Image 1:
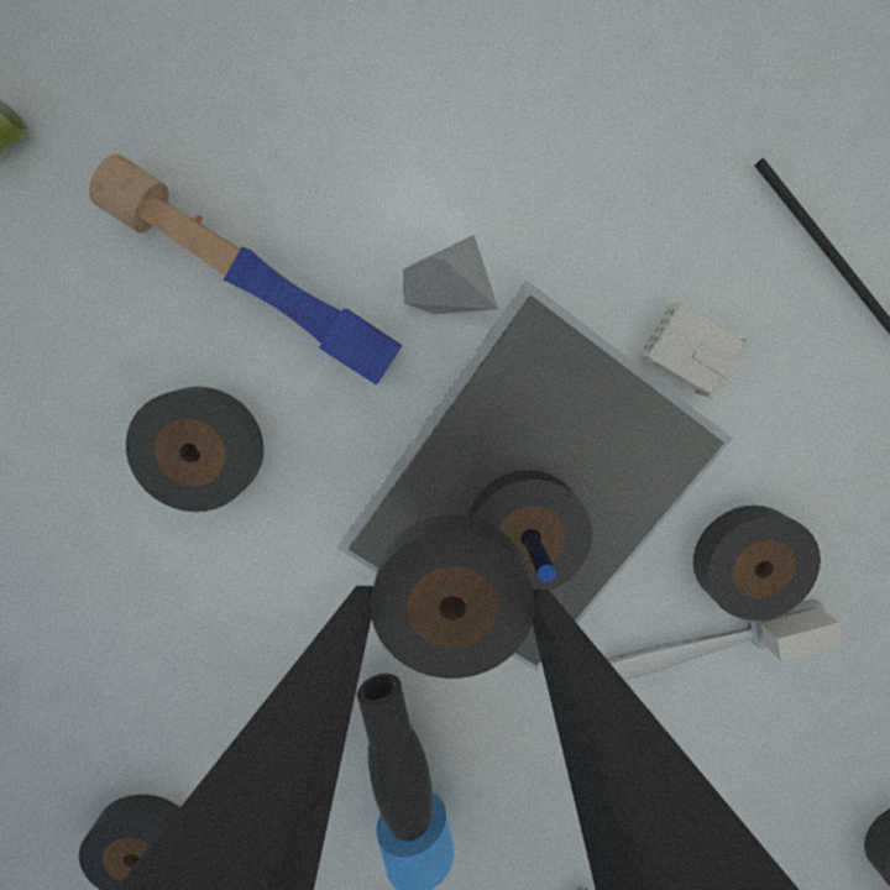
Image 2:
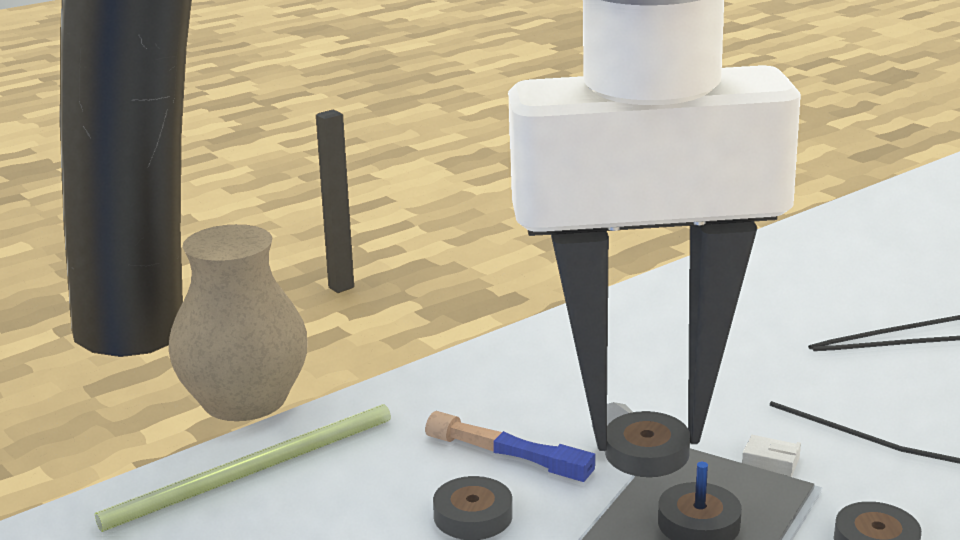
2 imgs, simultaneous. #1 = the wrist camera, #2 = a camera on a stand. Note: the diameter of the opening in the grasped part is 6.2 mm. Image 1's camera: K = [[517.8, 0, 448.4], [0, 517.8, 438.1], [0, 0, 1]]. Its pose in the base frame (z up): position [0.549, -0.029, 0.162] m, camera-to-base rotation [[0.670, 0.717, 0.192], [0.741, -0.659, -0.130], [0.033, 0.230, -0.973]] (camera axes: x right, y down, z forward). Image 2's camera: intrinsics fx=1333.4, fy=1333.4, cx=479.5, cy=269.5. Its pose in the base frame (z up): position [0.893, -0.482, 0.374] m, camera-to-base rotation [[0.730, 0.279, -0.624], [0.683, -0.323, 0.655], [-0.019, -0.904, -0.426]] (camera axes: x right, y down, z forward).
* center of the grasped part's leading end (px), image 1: x=451, y=584
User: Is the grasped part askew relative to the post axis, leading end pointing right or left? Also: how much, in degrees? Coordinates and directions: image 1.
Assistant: 2° right
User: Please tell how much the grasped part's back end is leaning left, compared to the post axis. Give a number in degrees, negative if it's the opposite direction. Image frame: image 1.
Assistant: +2
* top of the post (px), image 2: x=702, y=464
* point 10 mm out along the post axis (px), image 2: x=703, y=445
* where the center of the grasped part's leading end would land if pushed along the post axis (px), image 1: x=450, y=571
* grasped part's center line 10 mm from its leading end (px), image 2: x=647, y=435
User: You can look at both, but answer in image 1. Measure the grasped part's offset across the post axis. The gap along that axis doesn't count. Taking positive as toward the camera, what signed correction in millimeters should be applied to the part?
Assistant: -7.6 mm
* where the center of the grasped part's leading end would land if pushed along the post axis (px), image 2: x=646, y=466
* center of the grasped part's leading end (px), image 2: x=647, y=454
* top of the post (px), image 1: x=546, y=573
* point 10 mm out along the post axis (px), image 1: x=555, y=593
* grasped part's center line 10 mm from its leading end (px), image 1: x=452, y=606
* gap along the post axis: 6.7 mm
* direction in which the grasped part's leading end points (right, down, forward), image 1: [-0.01, -0.24, 0.97]
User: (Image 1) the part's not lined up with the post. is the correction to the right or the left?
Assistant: to the right
